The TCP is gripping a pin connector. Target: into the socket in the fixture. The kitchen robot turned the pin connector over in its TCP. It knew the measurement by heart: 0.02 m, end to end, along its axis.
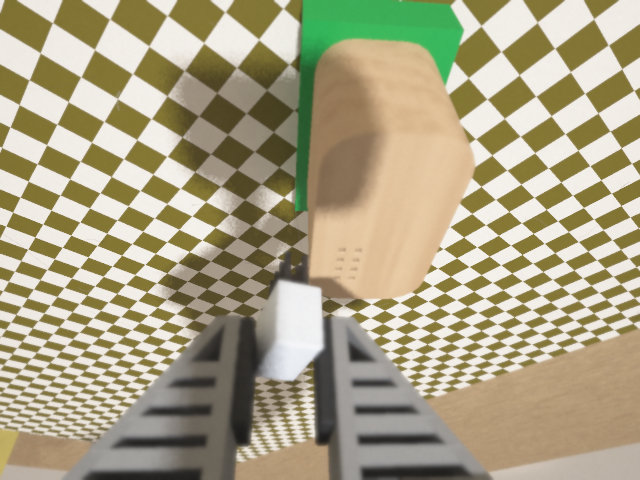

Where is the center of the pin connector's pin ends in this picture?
(288, 269)
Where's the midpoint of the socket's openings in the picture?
(346, 265)
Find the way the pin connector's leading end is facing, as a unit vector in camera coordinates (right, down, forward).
[-0.03, -0.76, 0.65]
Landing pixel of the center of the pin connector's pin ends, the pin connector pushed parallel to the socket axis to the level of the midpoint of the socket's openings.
(288, 249)
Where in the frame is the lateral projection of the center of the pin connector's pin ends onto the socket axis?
(348, 284)
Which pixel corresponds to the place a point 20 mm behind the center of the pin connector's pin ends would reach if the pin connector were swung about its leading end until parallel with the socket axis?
(285, 363)
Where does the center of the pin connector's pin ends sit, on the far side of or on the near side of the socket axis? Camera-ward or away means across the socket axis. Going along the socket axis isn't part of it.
near side
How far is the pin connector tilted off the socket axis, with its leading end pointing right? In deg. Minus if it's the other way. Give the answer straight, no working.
0.0
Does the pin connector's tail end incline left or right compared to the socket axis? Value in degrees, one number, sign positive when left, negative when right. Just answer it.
0.0
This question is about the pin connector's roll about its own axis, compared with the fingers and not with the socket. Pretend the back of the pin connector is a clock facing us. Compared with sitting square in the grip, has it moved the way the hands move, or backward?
It has moved the way the hands move, 17.3°.
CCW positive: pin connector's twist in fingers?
-17.3°
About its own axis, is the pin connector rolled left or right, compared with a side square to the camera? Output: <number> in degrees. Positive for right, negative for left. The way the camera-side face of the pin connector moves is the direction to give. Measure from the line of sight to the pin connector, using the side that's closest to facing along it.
+17.4
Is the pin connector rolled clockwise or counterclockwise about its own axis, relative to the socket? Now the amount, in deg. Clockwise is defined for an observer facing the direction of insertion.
clockwise, 17.3°
